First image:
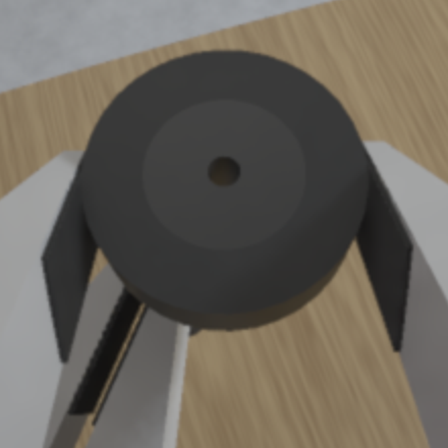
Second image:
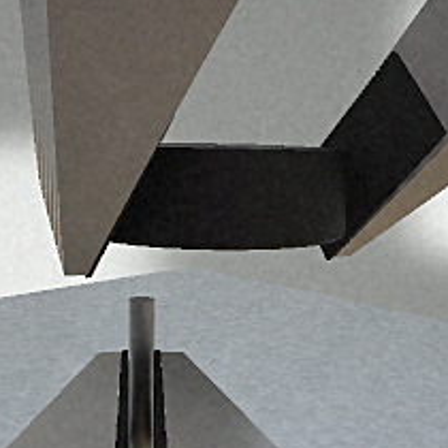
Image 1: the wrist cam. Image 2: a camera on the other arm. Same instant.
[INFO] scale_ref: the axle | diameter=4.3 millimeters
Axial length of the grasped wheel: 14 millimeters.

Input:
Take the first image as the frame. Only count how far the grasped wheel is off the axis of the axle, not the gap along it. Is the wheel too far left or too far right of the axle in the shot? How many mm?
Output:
Right, 13 mm
